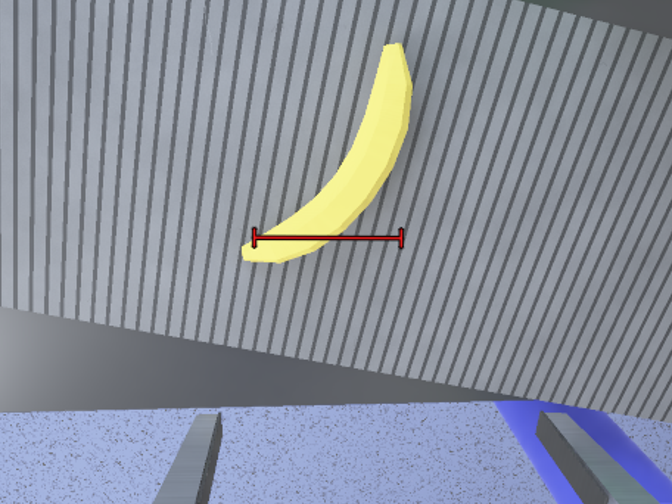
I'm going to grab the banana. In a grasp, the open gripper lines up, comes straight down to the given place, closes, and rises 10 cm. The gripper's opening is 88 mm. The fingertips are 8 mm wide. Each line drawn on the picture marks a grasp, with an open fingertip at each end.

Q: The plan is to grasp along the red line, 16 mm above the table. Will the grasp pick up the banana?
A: No
